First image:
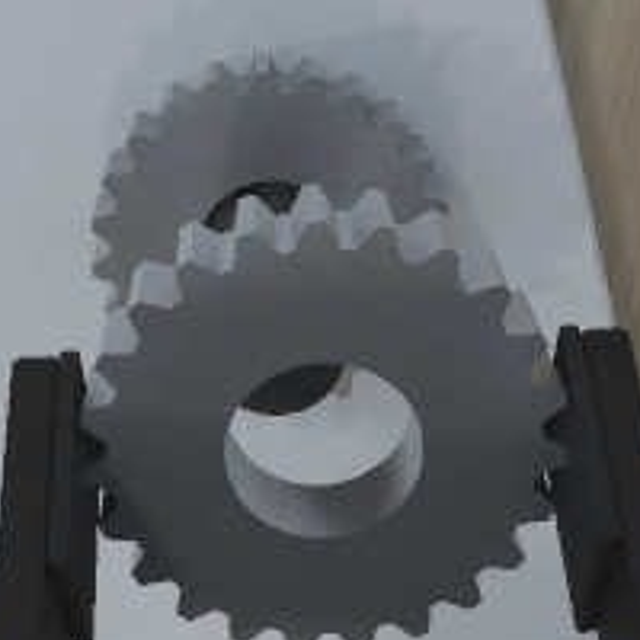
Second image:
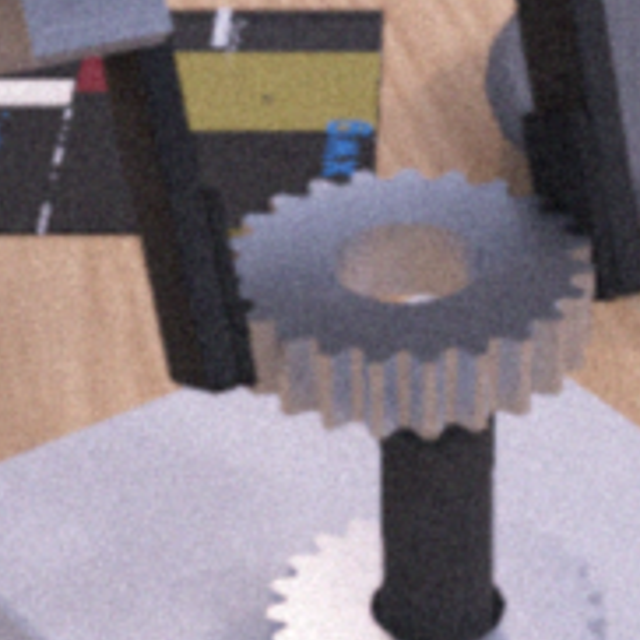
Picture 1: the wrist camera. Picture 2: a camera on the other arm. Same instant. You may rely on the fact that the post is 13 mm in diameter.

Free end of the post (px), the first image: (275, 353)
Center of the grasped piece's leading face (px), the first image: (318, 403)
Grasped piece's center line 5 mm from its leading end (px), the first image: (321, 430)
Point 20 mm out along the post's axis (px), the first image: (281, 456)
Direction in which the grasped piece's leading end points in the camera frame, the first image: [0.01, -0.41, 0.91]
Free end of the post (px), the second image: (436, 412)
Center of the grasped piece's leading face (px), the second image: (407, 334)
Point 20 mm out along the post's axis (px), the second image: (436, 253)
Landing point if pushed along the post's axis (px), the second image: (408, 419)
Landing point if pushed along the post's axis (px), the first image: (313, 351)
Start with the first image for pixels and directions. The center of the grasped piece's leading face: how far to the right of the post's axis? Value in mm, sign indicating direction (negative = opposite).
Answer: 3.5
